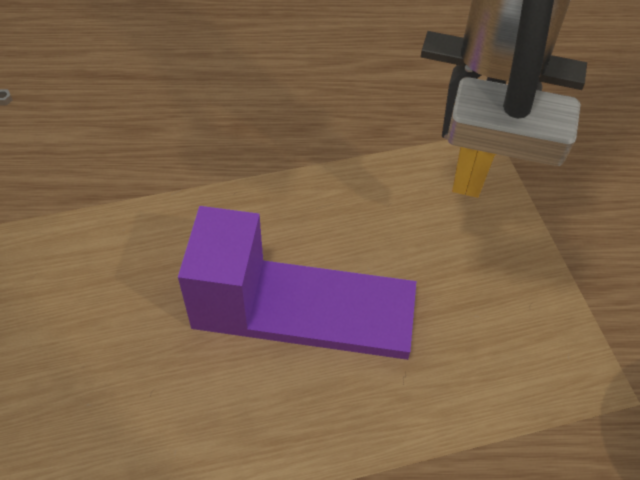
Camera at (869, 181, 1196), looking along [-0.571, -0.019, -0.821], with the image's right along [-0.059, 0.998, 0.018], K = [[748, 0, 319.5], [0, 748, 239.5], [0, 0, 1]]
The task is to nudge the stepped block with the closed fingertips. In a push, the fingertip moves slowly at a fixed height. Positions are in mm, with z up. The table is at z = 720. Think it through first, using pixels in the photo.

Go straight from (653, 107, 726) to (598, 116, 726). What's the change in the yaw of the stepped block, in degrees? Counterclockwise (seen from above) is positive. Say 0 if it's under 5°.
Center of mass: (259, 284)
Path: (218, 366) to (241, 298)
Looking along the push, its line passes 14 mm left of the center of mass.
Pushing on the left turns it clockwise.
Answer: -17
